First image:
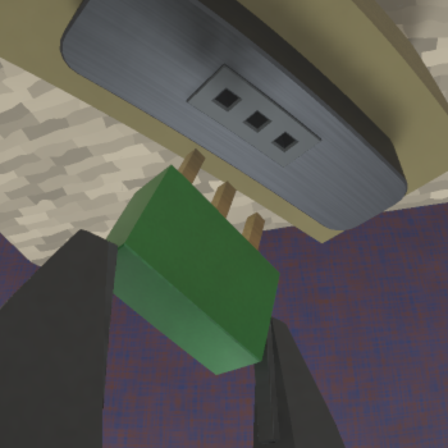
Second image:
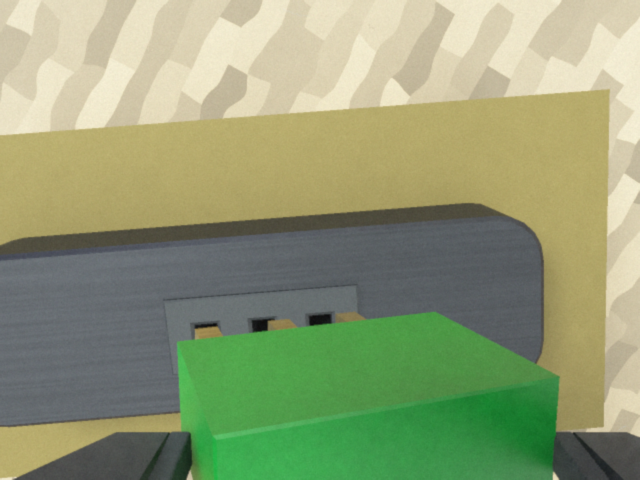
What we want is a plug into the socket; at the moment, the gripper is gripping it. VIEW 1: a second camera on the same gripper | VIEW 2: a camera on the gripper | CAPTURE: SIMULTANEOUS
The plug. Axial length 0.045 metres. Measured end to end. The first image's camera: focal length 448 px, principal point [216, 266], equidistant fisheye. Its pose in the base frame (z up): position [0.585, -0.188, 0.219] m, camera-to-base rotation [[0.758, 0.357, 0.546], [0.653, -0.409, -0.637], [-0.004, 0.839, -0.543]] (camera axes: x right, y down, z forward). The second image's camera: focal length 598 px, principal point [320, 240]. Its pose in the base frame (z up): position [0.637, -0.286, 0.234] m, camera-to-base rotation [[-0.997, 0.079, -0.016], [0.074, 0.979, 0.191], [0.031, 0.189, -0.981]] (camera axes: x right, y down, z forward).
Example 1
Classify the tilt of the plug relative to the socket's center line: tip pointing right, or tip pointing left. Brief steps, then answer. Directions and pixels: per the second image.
Tip at [278, 330]
30 mm back along its center line: [347, 404]
If it were straight, that would be at [269, 416]
The difference has a component of 76.2 px right
At about 8.38 px/mm, that's 76.2 / 8.38 = 9.1 mm
Its rear end leans asin(9.1 / 30) = 18° that way, so its tip points left
So: left
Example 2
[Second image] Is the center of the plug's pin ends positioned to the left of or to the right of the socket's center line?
right
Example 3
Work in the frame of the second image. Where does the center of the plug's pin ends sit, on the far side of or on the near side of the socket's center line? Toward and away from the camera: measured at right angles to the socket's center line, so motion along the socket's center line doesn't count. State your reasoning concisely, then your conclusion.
The second image: tip at [278, 330], socket at [263, 331]
The first image: tip at [227, 188], socket at [257, 121]
Let g be the gap along the axis, d the offset away from the second image's camera, and s the offset to the right in the second image
s ≈ 2.7 mm
In the second image it looks -0.6 mm out along the axis: 0.34 g + 0.94 d - 0.03 s = -0.6
In the first image it looks 16.8 mm out along the axis: 0.63 g - 0.37 d - 0.69 s = 16.8
Solving: g = 24.2 mm, d = -9.3 mm
So: near side
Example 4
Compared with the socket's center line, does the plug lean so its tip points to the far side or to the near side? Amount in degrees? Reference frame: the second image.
far side, 4°
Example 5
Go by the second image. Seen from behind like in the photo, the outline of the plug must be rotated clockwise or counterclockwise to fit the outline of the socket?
counterclockwise
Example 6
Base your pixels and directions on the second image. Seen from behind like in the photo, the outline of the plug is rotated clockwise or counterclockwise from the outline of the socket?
clockwise
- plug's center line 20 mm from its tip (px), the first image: [207, 237]
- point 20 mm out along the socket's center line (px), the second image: [257, 369]
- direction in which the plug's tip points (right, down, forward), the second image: [-0.34, -0.16, 0.93]
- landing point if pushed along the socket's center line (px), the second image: [283, 290]
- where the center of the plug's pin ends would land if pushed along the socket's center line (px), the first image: [226, 129]
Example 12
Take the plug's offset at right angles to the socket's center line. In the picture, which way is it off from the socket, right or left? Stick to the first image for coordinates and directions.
left
